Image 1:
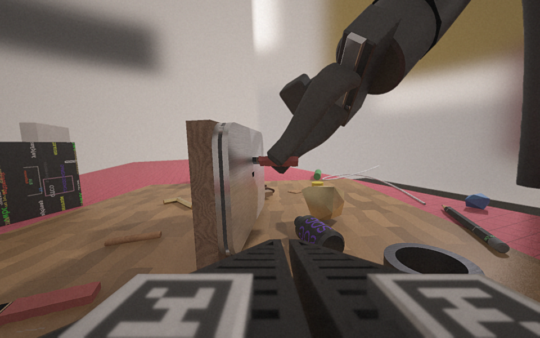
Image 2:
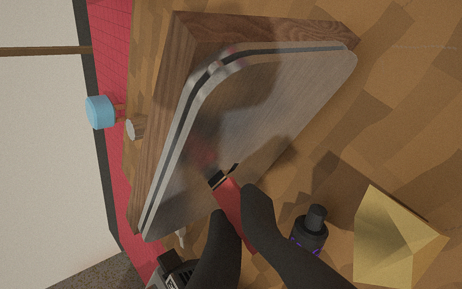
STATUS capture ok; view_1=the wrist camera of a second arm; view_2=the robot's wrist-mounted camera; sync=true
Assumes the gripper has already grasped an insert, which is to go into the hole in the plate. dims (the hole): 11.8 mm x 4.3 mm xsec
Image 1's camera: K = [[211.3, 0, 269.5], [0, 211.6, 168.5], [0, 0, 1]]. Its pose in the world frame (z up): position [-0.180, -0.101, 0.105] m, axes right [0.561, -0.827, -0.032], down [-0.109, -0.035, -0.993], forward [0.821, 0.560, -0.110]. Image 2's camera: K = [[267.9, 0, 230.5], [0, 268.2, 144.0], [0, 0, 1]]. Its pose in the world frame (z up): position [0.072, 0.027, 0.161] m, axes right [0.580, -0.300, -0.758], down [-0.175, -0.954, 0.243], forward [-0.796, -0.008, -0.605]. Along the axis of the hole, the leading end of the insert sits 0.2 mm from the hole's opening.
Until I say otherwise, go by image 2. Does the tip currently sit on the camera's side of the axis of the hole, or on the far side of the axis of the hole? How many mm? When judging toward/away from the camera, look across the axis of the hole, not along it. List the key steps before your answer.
Image 2: tip at [215, 175], hole at [233, 168]
Image 1: tip at [253, 161], hole at [253, 174]
Let g be the gap along the axis, d the offset away from image 2's camera, and s the offset to the right in image 2
s ≈ -9.3 mm
In image 2 it looks -1.9 mm out along the axis: 0.96 g + 0.29 d + 0.01 s = -1.9
In image 1 it looks -11.5 mm across the axis (down is positive): 0.69 d + 0.72 s = -11.5
Solving: g = 0.2 mm, d = -7.0 mm
So: camera's side, 7.0 mm
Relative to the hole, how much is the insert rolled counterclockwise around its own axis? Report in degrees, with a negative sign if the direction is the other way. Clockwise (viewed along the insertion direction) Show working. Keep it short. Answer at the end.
Across its tip, its midline runs from [209, 181] to [222, 169]
Matched to the hole, that would run from [212, 180] to [219, 170]
So it's rolled about 28° clockwise
So: -28
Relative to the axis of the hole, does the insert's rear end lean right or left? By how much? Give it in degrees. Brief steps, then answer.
Tip at [215, 175]
10 mm back along its center line: [227, 192]
If it were straight, that would be at [226, 192]
The difference has a component of 0.6 px right
At about 2.15 px/mm, that's 0.6 / 2.15 = 0.3 mm
Its rear end leans asin(0.3 / 10) = 2° that way, so its tip points left
So: right, 2°
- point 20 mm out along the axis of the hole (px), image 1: [276, 174]
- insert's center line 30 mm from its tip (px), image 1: [287, 161]
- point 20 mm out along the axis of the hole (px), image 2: [255, 201]
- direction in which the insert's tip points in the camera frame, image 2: [-0.56, -0.76, 0.34]
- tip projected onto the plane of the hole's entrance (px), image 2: [215, 175]
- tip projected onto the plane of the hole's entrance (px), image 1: [252, 161]
